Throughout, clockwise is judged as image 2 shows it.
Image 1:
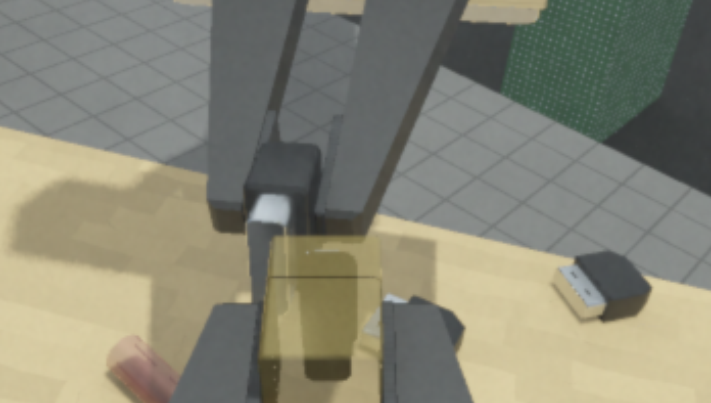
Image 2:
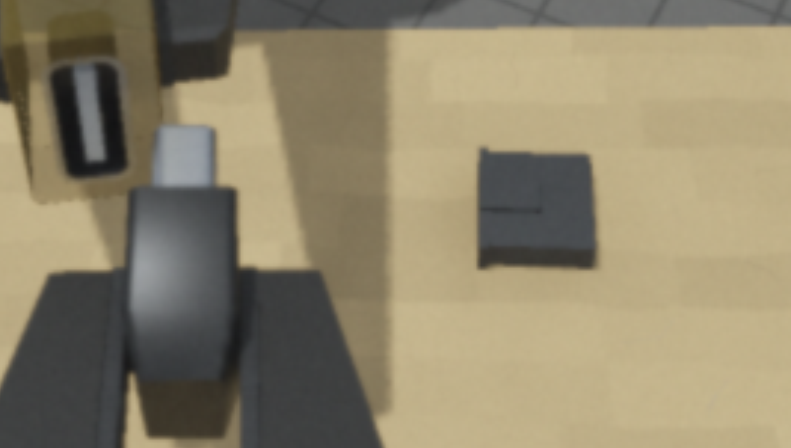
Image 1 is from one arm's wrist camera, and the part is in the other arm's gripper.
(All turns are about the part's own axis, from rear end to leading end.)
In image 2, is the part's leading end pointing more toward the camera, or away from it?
away

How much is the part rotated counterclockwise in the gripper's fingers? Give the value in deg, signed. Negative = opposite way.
0.0
